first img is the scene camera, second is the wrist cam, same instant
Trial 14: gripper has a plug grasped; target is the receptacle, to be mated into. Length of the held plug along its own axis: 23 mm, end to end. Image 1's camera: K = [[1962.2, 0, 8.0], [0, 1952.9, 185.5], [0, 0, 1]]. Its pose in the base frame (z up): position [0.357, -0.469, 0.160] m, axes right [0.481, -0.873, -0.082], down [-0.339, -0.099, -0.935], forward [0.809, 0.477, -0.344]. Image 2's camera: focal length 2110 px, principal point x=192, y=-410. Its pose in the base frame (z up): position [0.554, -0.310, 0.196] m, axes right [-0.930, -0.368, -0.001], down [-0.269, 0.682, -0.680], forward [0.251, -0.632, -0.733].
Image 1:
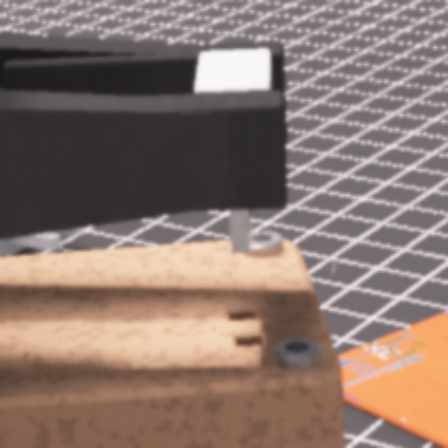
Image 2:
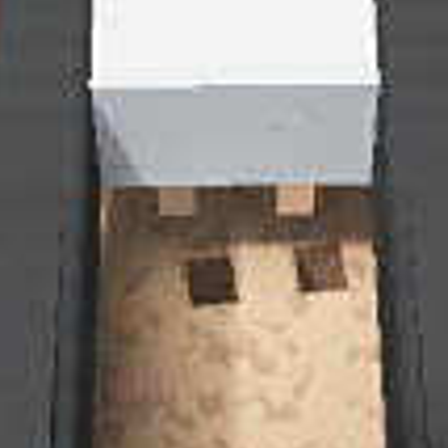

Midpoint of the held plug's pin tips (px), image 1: x=241, y=239
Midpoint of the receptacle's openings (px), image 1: x=245, y=326
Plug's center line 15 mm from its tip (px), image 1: x=236, y=130
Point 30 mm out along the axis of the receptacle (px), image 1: x=236, y=111
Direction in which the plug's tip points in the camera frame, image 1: [0.08, 0.94, 0.33]
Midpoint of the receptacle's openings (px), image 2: x=266, y=271
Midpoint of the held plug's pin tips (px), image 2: x=235, y=198
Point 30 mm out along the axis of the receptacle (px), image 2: x=278, y=54
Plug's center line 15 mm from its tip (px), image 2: x=234, y=86
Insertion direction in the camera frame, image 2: [0.00, 0.68, 0.73]
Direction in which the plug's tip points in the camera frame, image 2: [0.02, 0.68, 0.74]
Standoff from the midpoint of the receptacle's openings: 11.5 mm
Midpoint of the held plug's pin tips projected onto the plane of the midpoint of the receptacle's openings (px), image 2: x=233, y=273
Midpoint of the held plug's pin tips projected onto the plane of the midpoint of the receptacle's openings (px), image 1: x=244, y=318
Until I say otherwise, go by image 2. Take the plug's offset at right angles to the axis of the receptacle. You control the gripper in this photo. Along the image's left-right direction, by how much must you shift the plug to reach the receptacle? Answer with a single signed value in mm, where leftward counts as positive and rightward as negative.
-2.3 mm
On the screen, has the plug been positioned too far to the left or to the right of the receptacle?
It has been positioned too far to the left.
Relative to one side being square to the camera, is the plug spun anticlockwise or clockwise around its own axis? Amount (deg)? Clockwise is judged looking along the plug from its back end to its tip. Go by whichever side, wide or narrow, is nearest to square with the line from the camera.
0 deg
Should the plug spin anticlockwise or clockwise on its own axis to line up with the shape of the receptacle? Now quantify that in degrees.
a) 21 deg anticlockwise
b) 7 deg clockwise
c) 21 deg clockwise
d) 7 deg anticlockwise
d
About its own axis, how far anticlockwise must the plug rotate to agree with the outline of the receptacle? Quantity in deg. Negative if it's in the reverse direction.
7
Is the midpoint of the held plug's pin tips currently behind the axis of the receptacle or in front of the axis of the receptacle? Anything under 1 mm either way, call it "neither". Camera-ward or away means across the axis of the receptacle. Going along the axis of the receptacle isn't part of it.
neither
